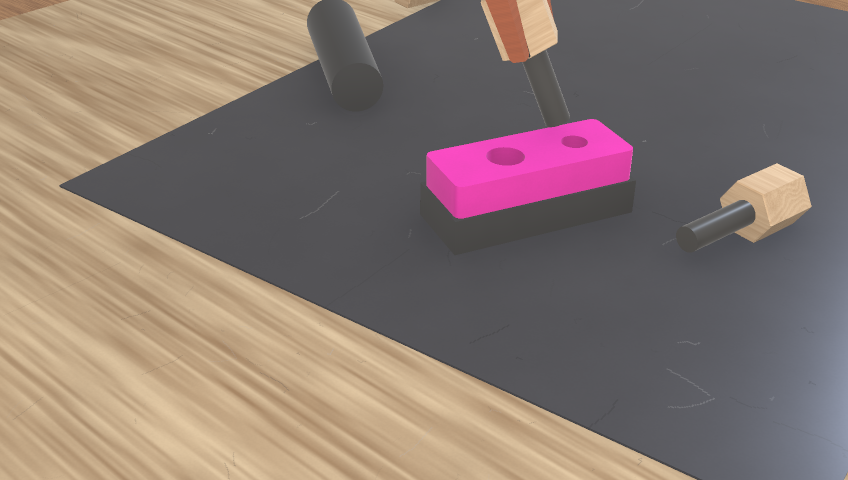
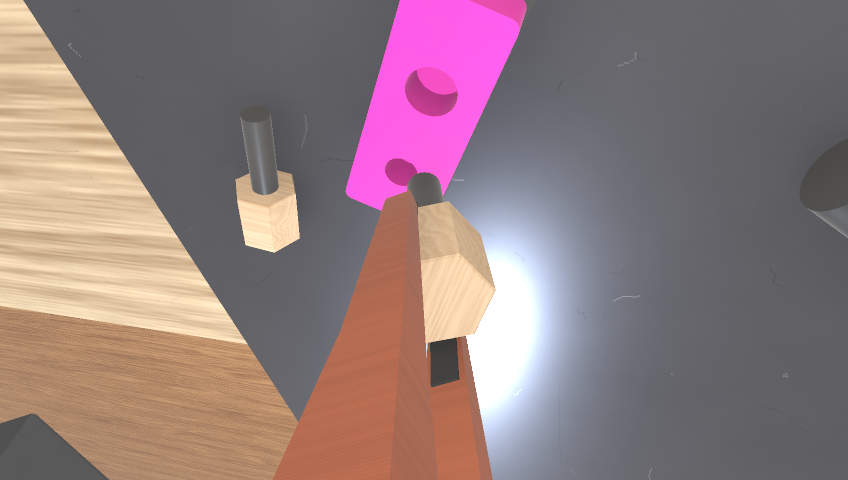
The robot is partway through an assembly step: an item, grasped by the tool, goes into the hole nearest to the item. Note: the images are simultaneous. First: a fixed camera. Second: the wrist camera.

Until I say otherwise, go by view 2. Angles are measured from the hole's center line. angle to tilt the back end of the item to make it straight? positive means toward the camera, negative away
-20°
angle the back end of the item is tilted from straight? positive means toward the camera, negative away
+20°
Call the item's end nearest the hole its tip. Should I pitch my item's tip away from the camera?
No.
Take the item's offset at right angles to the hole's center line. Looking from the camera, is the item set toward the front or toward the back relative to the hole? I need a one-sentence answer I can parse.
It is set toward the front.
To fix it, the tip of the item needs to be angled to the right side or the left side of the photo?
It needs to be angled to the right side.
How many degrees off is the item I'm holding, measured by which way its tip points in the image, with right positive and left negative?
-11°
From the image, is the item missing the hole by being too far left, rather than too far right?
No
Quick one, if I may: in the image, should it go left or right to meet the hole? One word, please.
left
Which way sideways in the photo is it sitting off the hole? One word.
right
